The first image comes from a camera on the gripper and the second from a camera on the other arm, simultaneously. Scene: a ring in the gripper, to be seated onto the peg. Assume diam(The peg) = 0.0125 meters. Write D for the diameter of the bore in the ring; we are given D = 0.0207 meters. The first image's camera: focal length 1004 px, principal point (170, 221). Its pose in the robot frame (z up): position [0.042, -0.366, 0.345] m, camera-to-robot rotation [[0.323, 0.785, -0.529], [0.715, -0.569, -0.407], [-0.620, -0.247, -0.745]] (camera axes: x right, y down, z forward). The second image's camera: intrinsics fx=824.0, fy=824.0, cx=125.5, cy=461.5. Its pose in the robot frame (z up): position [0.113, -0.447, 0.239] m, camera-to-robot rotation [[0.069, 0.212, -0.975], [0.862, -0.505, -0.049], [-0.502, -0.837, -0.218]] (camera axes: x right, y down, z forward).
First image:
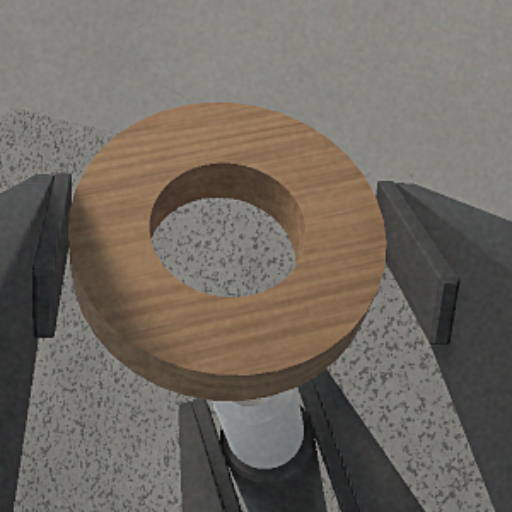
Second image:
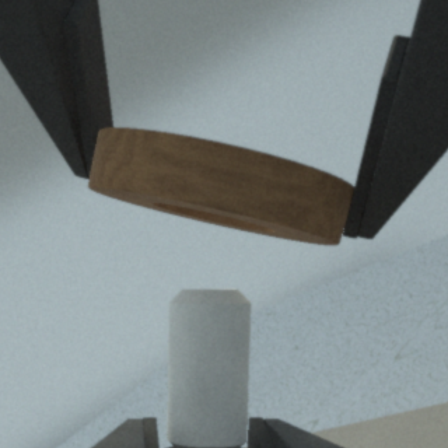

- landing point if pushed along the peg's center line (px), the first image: (232, 295)
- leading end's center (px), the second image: (212, 217)
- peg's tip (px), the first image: (249, 377)
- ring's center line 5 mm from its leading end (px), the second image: (219, 186)
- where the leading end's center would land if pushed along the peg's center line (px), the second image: (210, 288)
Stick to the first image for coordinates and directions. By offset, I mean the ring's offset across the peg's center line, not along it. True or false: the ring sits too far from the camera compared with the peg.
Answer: True
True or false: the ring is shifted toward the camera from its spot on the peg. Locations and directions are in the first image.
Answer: False
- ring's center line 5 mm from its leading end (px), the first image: (225, 241)
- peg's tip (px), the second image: (210, 289)
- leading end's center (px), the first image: (222, 259)
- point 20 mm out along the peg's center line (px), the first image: (231, 318)
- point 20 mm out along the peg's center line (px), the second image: (213, 149)
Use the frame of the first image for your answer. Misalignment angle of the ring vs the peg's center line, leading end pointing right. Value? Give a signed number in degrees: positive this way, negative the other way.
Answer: -13
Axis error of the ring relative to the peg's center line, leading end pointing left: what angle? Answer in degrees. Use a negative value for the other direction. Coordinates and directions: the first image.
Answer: 13
